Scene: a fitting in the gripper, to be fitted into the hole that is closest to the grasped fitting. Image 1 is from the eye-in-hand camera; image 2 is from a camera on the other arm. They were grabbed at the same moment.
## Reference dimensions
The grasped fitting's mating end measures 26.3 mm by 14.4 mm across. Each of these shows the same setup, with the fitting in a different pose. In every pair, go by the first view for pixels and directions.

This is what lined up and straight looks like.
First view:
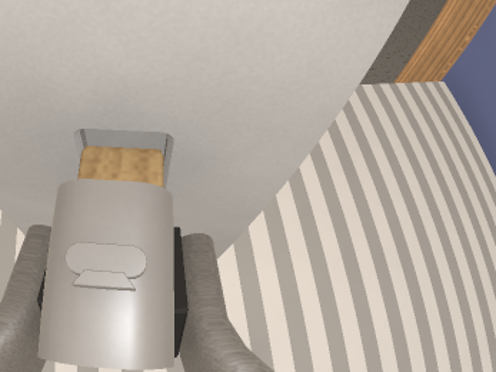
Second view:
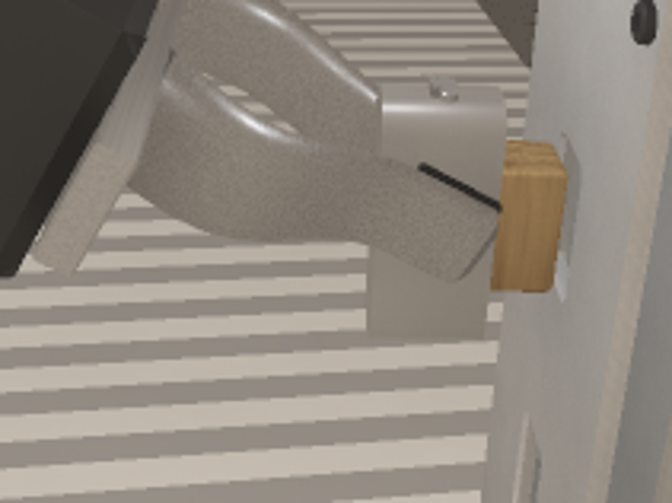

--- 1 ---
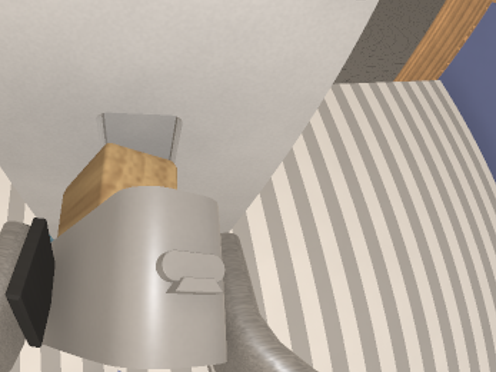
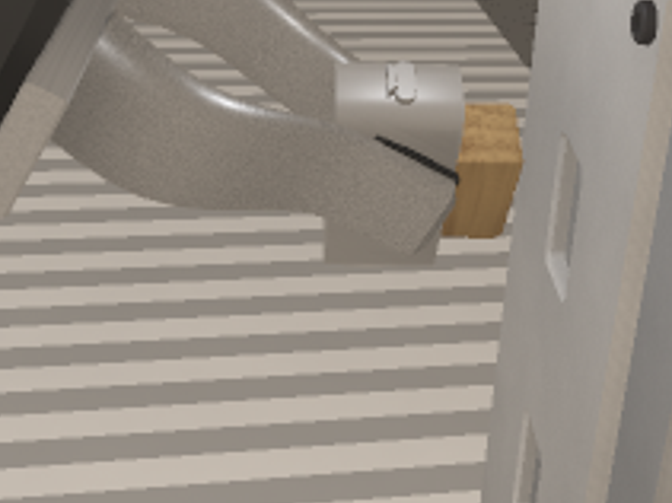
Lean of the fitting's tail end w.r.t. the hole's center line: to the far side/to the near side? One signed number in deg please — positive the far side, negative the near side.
0
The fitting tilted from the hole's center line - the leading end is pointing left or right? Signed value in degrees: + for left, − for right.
0
